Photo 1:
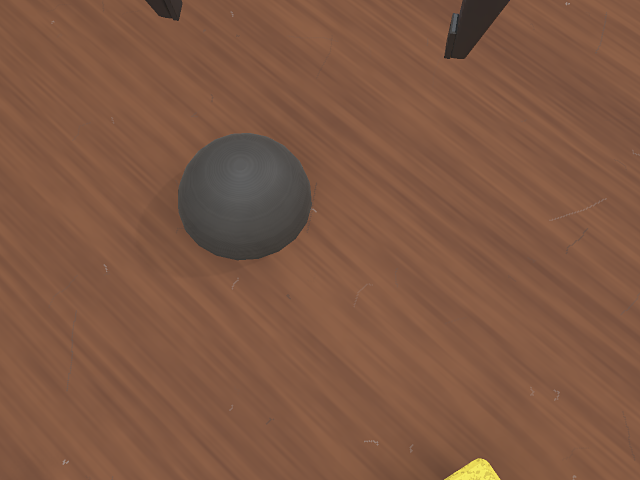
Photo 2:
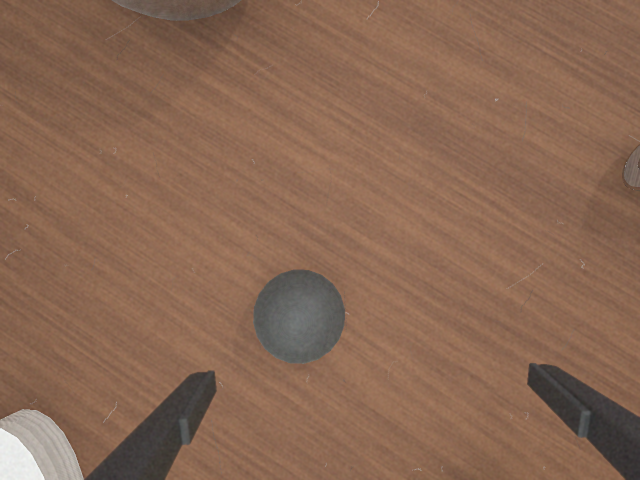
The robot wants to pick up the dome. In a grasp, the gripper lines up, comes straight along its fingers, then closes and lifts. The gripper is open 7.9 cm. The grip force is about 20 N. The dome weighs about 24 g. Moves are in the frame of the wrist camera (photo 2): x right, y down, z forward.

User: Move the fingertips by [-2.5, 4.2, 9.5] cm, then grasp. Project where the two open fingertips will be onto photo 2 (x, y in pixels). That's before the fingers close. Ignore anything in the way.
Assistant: [226, 380] and [369, 377]

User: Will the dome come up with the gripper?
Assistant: No.

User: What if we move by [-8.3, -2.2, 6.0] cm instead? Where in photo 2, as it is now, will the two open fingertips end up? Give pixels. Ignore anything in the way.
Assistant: [73, 270] and [250, 265]

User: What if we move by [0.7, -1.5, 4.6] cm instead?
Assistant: [271, 292] and [471, 287]

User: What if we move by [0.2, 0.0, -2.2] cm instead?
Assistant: [189, 431] and [617, 423]
